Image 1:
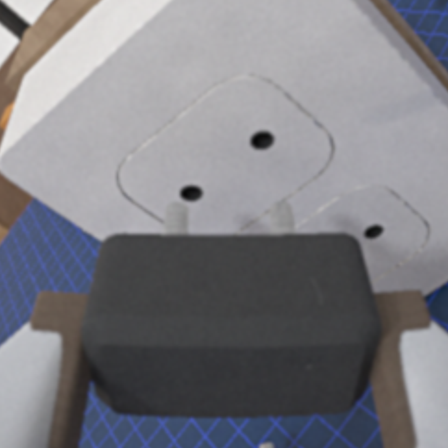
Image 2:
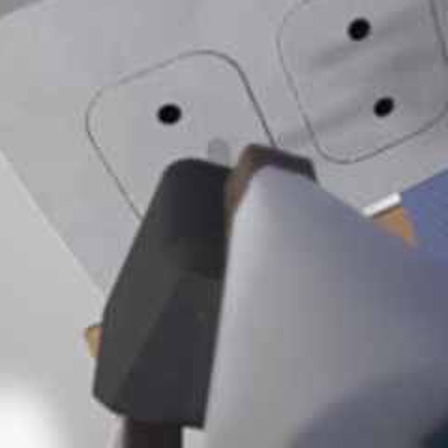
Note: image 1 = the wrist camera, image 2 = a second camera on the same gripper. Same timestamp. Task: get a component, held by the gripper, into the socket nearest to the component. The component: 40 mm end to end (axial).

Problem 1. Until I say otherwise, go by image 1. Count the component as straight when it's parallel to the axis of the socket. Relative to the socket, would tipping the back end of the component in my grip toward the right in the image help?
Yes

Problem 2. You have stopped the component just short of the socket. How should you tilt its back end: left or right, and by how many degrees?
Right, 4.0°

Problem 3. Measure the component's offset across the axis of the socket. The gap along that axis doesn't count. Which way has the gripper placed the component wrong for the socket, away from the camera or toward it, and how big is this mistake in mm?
Away from the camera, 0.8 mm.

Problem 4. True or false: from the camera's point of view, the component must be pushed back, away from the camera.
False

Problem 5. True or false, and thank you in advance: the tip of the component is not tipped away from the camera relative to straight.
False

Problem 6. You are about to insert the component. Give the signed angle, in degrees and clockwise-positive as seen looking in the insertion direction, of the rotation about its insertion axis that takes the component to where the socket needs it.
-42.9°

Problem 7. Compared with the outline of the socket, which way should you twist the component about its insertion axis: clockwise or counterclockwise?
Twist it counterclockwise.
